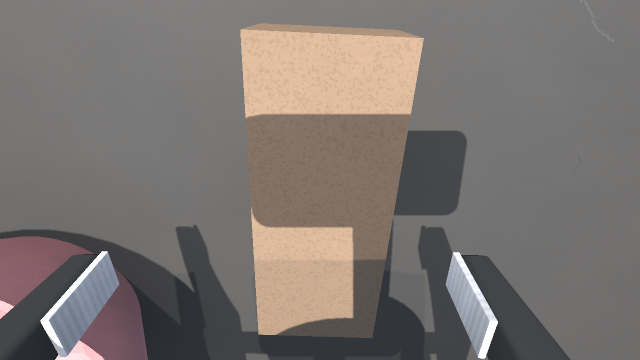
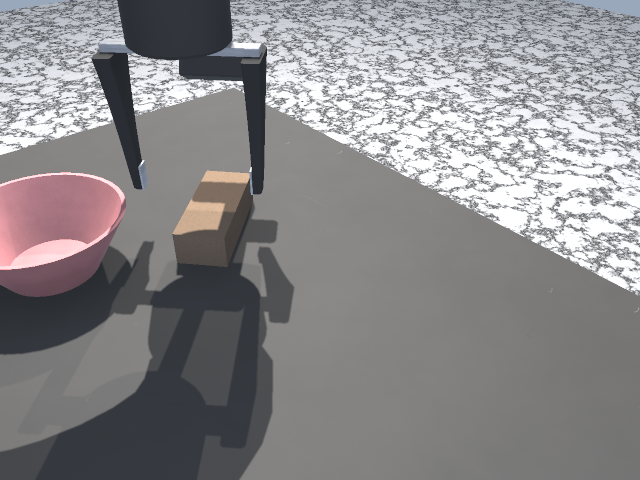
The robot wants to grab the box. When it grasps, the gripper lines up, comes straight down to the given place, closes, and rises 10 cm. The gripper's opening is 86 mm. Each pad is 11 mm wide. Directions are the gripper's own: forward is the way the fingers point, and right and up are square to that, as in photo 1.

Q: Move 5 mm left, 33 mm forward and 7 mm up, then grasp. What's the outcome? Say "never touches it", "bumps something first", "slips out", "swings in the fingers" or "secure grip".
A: secure grip
